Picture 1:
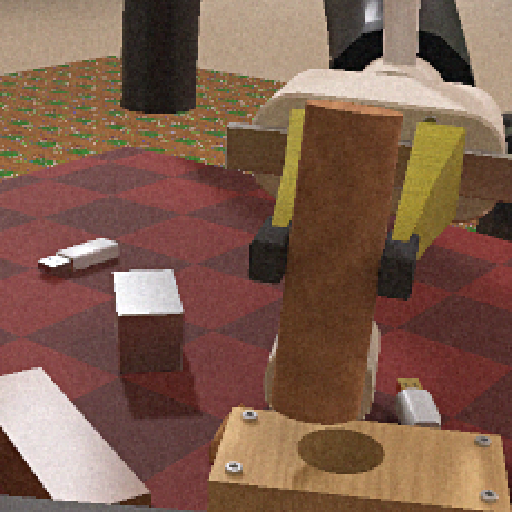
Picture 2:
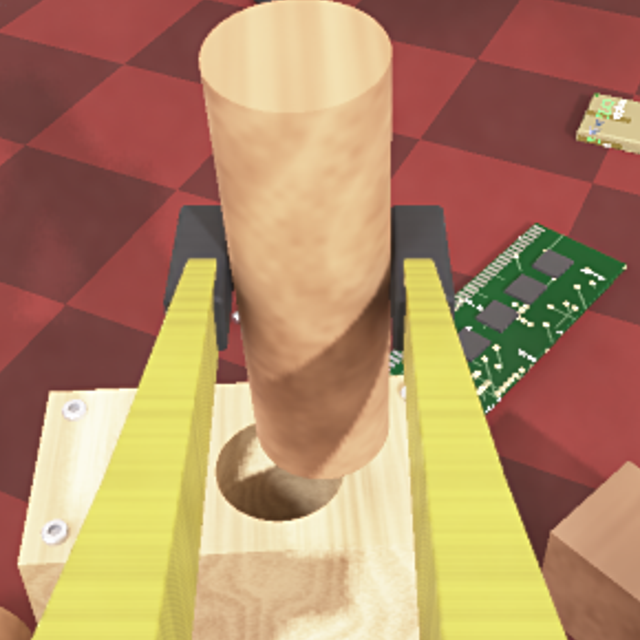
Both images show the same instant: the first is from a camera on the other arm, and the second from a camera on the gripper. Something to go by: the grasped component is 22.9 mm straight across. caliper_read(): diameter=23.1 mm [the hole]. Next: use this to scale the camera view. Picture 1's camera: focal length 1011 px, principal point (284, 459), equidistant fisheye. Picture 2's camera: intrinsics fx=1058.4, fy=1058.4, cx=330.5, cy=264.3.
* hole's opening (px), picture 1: (340, 450)
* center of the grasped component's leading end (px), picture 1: (314, 406)
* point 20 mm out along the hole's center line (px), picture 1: (347, 382)
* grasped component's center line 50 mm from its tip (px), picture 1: (340, 214)
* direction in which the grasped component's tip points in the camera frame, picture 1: [-0.11, 0.90, 0.43]
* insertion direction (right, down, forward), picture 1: [-0.06, 0.85, 0.52]
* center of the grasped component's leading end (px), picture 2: (322, 421)
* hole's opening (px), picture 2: (280, 467)
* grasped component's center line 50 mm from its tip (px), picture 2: (307, 210)
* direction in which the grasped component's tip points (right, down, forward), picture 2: [0.04, 0.68, 0.73]
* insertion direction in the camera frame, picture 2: [0.00, 0.76, 0.65]
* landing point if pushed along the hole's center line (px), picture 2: (323, 466)
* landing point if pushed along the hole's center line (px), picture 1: (311, 446)

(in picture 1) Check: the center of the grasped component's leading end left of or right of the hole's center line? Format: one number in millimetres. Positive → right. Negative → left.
-7.7

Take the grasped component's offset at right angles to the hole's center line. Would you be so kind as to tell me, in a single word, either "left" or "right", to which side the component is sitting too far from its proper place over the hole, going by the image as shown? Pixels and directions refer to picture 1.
left

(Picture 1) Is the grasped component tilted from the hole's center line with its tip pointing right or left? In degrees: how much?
left, 3 degrees

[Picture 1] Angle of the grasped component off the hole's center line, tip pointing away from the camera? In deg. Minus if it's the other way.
-6

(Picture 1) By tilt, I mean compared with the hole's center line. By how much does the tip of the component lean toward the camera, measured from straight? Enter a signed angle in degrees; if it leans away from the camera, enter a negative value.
6°
